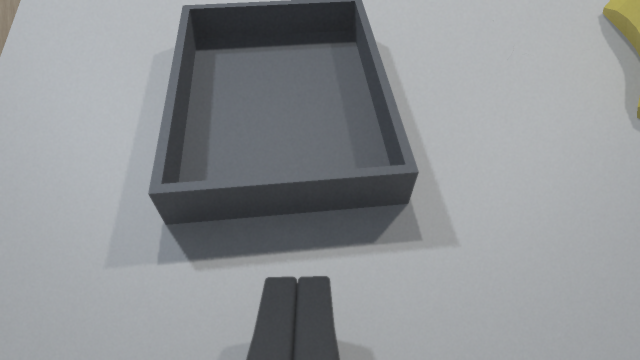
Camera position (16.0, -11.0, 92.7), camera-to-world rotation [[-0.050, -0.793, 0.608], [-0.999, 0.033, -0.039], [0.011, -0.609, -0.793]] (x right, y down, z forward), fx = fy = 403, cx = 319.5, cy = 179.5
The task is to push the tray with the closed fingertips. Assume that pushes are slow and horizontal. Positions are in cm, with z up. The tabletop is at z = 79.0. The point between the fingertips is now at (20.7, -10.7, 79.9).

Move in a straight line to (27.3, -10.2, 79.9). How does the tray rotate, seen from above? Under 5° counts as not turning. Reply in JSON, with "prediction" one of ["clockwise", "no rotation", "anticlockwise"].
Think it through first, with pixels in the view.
The push goes from (298, 307) to (285, 151).
In the view, it goes mostly up.
The center of mass is at (280, 97).
The push's line passes through the center of mass.
Pushing up, through the center of mass, slides it with almost no turn.
Answer: {"prediction": "no rotation"}

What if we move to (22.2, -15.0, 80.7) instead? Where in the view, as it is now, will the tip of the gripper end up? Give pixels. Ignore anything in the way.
(426, 248)

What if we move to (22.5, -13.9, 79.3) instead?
(387, 257)

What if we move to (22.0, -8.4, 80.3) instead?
(229, 265)
